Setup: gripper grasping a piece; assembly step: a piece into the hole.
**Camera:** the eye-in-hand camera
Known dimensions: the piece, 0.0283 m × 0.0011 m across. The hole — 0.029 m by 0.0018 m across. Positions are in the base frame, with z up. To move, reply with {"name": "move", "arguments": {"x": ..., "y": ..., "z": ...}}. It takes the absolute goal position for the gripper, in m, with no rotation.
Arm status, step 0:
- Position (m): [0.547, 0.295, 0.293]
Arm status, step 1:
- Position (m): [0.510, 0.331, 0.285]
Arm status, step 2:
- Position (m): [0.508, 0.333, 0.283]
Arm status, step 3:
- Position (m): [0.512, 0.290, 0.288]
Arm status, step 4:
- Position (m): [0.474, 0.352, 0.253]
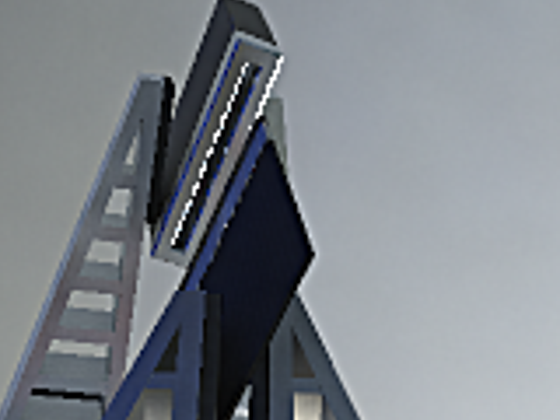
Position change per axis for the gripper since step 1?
[-0.036, 0.021, -0.032]
